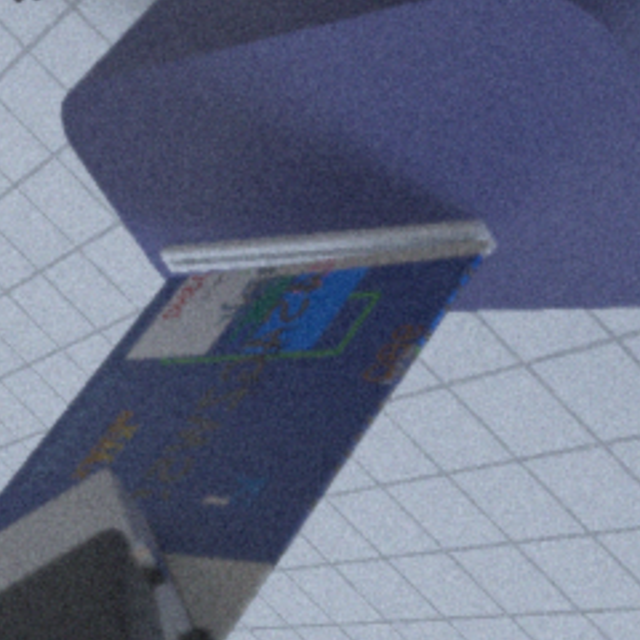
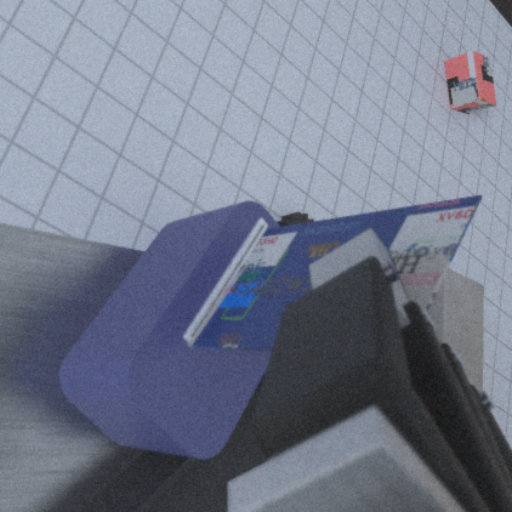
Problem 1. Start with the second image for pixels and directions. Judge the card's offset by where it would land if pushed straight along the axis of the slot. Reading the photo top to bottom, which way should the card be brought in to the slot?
Toward the top

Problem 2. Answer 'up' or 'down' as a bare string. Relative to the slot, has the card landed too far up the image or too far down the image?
down

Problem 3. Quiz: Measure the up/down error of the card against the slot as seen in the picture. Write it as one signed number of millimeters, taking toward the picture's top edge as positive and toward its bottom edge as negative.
-2.4 mm

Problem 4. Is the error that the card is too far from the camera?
No

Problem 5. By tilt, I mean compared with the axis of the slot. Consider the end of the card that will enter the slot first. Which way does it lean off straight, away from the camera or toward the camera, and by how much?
Away from the camera, 4°

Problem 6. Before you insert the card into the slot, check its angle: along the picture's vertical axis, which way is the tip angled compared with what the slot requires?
Up

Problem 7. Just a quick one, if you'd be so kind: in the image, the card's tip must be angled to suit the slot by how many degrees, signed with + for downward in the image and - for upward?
+3°

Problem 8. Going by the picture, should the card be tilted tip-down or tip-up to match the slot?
tip-down
